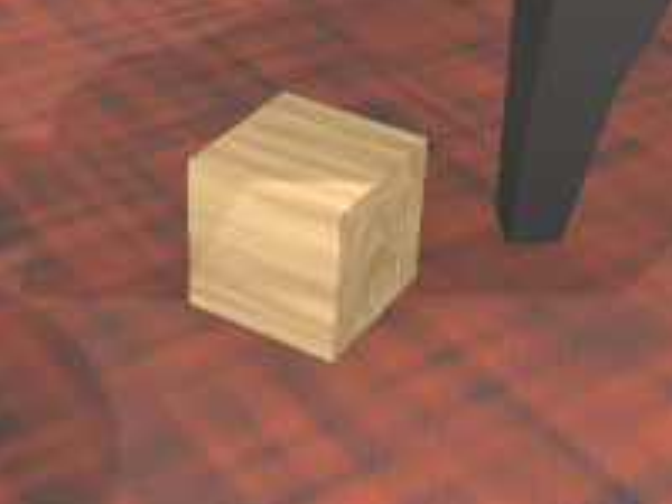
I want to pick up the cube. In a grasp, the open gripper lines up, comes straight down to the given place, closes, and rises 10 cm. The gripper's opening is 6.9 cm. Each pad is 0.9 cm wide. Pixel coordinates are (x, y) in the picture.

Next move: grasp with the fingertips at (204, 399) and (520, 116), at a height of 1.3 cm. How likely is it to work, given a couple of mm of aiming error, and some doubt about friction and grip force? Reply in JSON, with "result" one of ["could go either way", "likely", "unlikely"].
{"result": "likely"}
